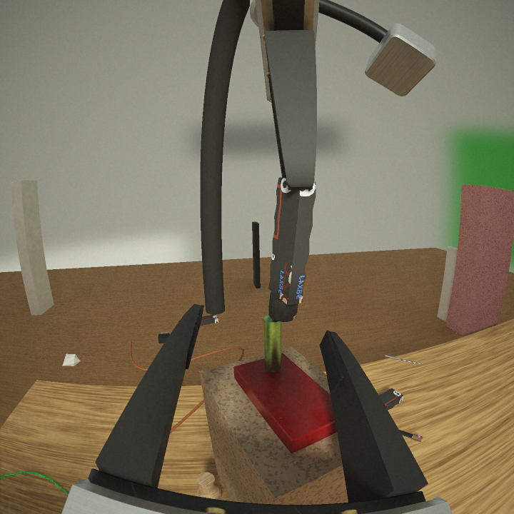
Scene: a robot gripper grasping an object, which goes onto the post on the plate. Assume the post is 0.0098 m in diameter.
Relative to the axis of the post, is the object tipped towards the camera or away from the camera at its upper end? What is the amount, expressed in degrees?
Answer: 5° towards

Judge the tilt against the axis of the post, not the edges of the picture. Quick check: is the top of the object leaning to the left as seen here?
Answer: No.

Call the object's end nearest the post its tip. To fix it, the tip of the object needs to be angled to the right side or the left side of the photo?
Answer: It needs to be angled to the right side.

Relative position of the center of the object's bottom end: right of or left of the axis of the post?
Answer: Right
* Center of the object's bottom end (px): [282, 314]
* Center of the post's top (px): [272, 315]
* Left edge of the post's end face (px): [267, 315]
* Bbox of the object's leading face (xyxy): [268, 308, 296, 322]
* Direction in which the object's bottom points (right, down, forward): [-0.07, 0.95, 0.31]
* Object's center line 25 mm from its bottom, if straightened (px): [282, 270]
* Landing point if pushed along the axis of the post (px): [282, 316]
